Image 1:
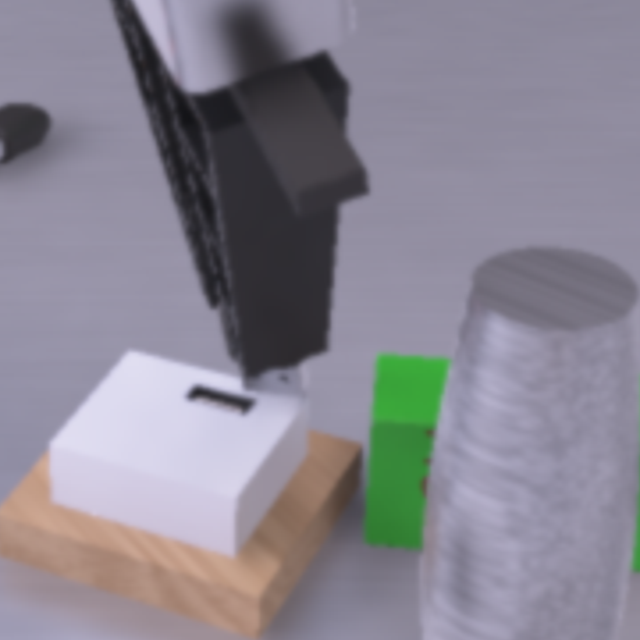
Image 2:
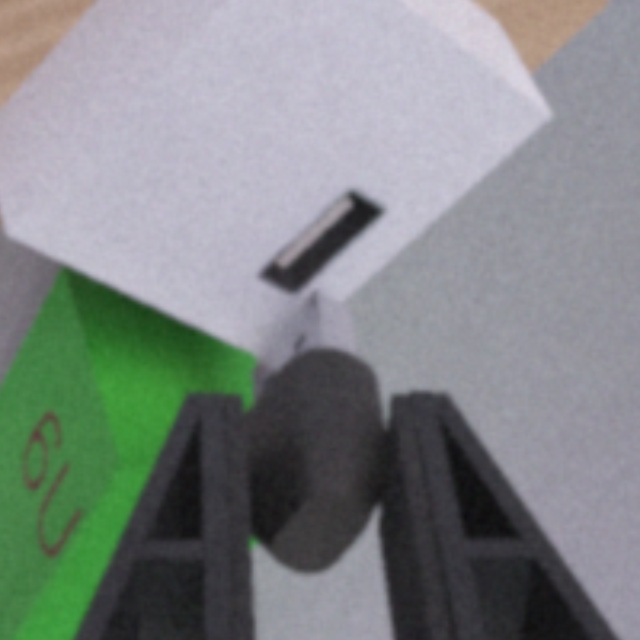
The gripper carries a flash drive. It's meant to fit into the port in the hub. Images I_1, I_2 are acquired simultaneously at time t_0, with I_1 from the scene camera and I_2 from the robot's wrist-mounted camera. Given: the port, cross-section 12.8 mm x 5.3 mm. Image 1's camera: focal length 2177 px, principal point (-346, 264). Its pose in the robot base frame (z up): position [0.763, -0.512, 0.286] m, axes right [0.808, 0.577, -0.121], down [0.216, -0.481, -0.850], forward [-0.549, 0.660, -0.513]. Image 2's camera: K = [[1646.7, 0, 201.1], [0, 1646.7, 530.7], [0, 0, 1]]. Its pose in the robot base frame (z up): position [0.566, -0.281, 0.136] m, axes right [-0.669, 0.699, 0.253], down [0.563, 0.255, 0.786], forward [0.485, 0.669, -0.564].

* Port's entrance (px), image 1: (220, 399)
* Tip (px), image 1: (275, 385)
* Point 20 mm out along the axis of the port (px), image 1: (221, 316)
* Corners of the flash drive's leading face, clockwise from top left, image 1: (247, 373), (308, 379), (304, 397), (242, 391)
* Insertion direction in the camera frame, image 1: [0.12, 0.85, 0.51]
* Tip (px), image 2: (300, 339)
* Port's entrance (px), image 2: (321, 242)
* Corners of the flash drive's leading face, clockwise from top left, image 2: (315, 286), (351, 306), (286, 388), (250, 370)
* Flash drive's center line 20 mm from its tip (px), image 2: (312, 459)
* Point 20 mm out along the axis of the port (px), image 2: (385, 392)
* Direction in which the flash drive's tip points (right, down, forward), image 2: [-0.01, -0.65, 0.76]
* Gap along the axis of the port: 3 mm
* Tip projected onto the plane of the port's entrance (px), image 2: (292, 319)
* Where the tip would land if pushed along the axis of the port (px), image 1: (275, 397)
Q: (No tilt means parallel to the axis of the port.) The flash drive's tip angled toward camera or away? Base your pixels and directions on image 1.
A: away
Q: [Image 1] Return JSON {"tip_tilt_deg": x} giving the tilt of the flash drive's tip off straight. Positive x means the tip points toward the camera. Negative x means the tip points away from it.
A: {"tip_tilt_deg": -18}
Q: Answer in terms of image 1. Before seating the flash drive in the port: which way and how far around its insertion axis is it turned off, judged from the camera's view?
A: counterclockwise 10°
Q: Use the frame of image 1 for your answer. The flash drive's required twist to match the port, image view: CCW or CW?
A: CW
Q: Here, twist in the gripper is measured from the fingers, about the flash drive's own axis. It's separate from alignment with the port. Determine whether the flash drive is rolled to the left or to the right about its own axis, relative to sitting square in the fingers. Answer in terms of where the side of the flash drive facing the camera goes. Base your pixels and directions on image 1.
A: Left
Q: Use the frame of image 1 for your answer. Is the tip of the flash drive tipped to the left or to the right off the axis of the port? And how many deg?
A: Right, 7°
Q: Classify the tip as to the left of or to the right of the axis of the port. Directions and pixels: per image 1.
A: Right
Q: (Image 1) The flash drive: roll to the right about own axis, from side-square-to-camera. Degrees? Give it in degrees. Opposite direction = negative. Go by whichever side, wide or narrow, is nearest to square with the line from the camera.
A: -19
